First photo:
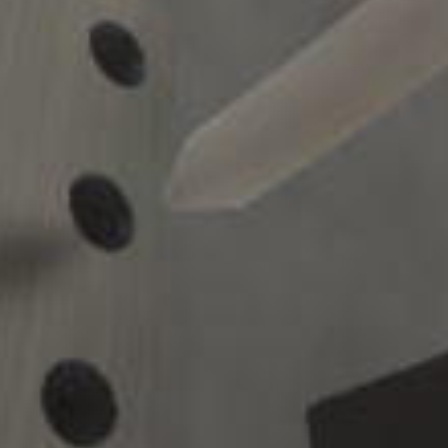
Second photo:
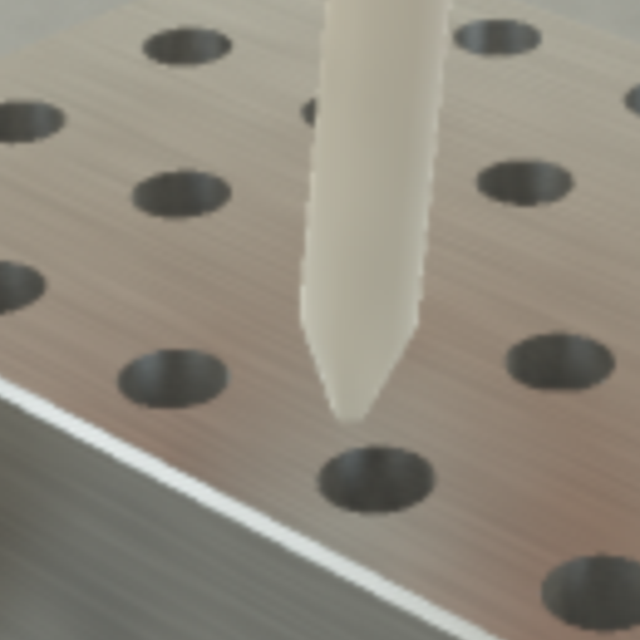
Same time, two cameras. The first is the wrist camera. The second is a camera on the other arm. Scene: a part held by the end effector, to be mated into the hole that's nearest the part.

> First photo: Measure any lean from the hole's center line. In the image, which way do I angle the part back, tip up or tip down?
Tip up
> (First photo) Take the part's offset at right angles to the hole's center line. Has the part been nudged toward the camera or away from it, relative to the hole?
Away from it
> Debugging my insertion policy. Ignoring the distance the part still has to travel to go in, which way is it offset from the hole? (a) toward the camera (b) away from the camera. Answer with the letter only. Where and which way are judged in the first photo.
b
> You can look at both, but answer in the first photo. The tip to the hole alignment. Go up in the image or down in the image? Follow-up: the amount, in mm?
3 mm up
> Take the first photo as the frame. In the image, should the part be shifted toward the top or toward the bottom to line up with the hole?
Toward the top
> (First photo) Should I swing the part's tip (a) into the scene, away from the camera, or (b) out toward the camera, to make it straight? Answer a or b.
b
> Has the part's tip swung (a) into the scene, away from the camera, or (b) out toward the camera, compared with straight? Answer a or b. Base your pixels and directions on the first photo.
a
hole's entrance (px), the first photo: [102, 211]
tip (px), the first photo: [169, 200]
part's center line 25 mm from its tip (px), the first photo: [276, 129]
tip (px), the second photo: [349, 415]
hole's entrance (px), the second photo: [376, 479]
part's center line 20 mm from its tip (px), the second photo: [364, 256]
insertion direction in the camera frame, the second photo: [-0.02, 0.90, 0.43]
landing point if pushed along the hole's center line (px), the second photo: [350, 493]
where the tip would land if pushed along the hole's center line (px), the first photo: [120, 223]
